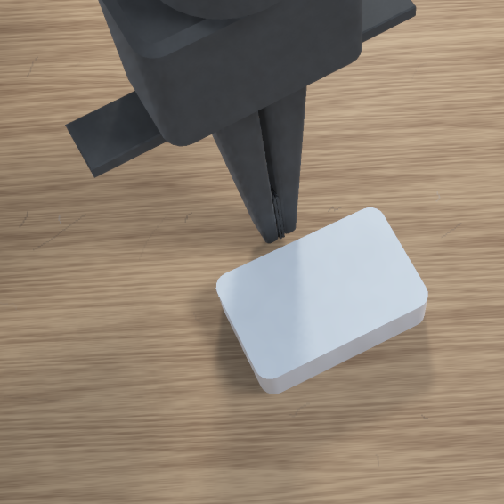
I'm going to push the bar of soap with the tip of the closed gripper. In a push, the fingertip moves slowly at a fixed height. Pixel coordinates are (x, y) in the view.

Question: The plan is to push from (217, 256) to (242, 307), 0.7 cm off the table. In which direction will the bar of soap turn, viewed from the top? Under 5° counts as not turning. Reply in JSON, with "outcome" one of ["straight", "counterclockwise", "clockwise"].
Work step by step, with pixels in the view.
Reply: In the view, it goes mostly down.
The center of mass is at (322, 299). Projected to the push's height, it's at (323, 303).
The push's line passes left of the center of mass.
Pushing down, left of the center of mass, turns it counterclockwise.
Answer: {"outcome": "counterclockwise"}
